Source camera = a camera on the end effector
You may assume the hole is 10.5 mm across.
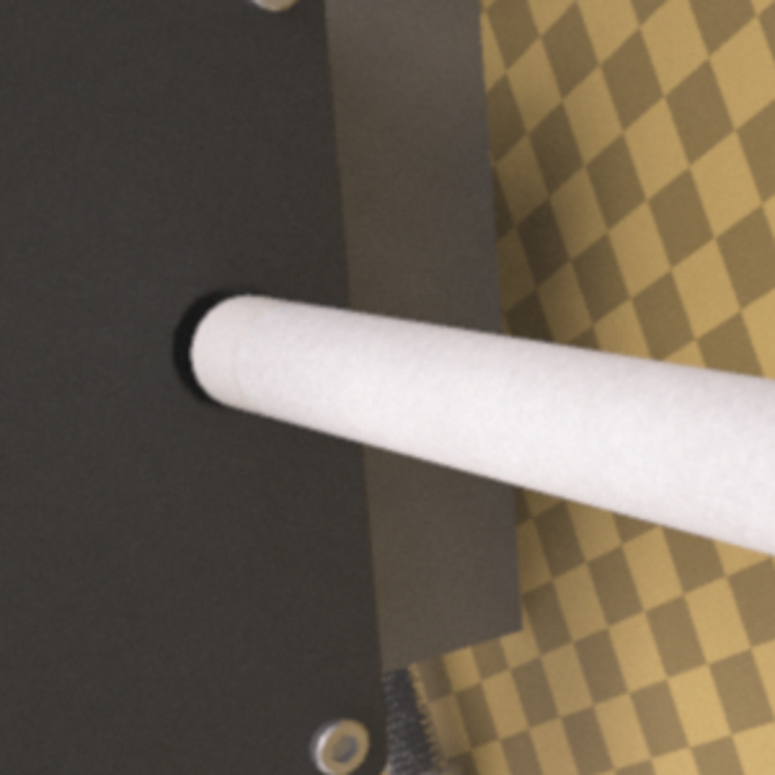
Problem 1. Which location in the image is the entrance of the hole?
(236, 348)
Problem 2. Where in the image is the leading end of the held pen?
(243, 350)
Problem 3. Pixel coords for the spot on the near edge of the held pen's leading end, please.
(200, 343)
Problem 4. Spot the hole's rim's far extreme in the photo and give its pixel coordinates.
(293, 358)
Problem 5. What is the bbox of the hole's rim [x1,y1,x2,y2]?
[174, 288, 295, 408]
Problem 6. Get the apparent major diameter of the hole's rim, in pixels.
121
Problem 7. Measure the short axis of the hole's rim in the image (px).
118
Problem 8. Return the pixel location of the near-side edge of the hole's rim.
(176, 337)
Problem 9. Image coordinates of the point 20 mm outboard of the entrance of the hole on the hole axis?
(347, 368)
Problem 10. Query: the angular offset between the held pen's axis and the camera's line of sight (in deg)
26
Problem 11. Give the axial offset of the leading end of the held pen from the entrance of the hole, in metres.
0.0020
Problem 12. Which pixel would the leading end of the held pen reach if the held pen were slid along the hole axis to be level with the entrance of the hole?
(233, 349)
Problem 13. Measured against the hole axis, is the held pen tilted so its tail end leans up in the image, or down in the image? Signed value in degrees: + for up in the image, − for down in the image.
-1
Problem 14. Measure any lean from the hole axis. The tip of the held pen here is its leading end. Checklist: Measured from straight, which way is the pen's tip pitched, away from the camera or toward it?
The tip is pitched 2° toward the camera.
